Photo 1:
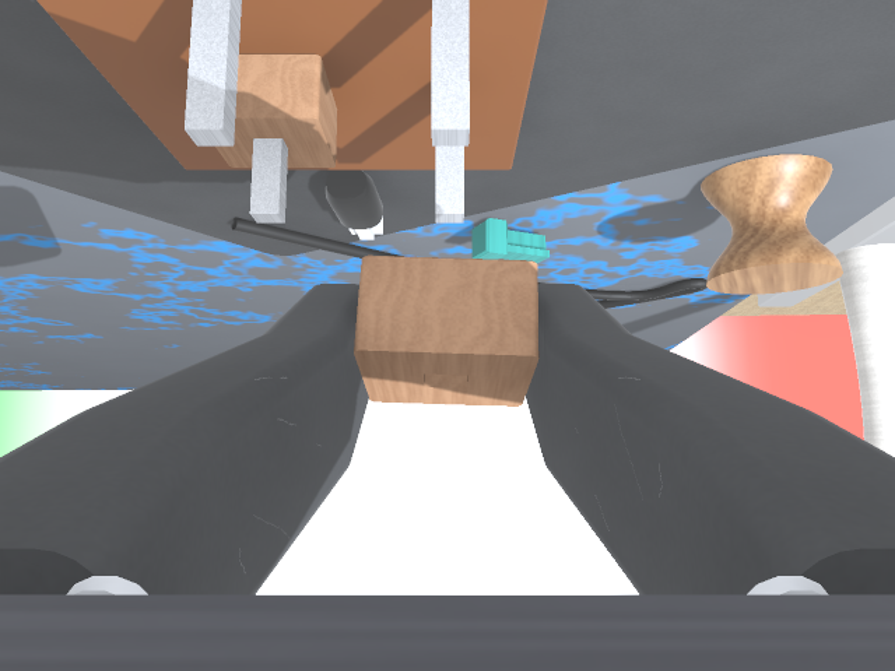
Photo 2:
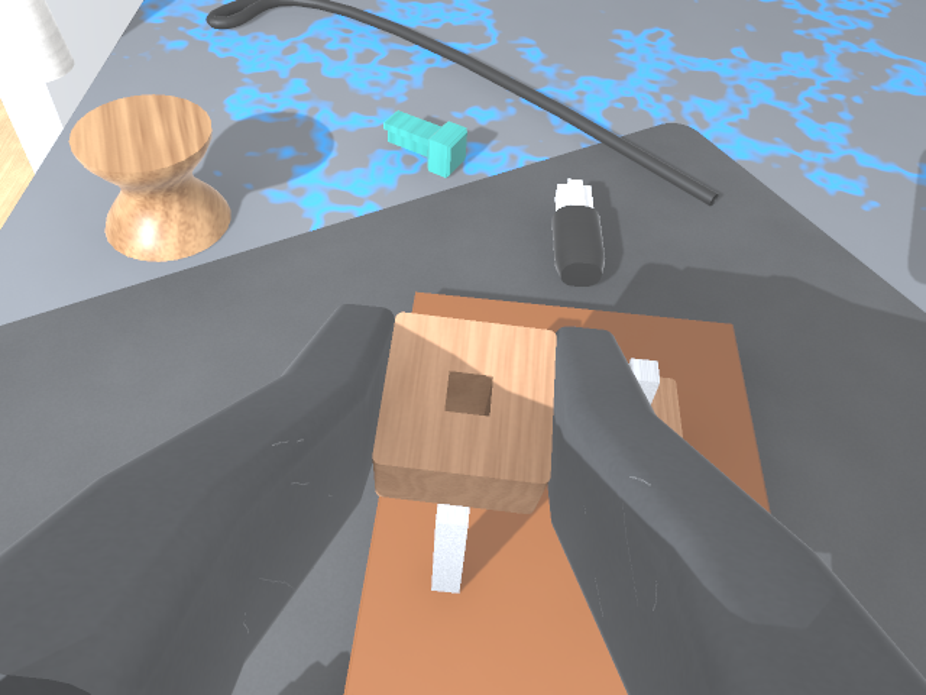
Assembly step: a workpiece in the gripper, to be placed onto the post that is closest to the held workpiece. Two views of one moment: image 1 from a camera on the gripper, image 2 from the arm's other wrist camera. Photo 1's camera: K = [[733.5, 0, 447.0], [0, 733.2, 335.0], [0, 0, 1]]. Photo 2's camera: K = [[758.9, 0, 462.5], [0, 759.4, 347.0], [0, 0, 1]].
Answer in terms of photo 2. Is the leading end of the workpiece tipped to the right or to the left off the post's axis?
left
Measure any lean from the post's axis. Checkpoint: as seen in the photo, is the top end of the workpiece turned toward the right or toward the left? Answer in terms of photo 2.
right
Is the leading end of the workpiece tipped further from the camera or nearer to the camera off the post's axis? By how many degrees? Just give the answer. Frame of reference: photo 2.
further, 11 deg
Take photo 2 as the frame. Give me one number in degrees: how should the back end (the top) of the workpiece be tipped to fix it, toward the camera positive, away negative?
-11°
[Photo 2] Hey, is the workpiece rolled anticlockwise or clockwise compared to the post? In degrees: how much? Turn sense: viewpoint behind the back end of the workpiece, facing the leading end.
0 deg
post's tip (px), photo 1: (450, 138)
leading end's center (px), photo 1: (449, 293)
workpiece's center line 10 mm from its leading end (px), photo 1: (447, 353)
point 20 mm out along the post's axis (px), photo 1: (450, 254)
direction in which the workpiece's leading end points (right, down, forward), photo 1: [0.03, -0.93, 0.36]
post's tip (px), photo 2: (453, 509)
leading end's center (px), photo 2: (462, 431)
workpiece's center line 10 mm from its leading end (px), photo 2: (466, 406)
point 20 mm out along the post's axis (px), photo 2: (458, 452)
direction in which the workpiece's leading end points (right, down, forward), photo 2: [-0.07, 0.49, 0.87]
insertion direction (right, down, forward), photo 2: [-0.06, 0.65, 0.76]
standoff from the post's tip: 26 mm
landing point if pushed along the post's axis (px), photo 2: (454, 509)
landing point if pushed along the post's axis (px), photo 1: (449, 137)
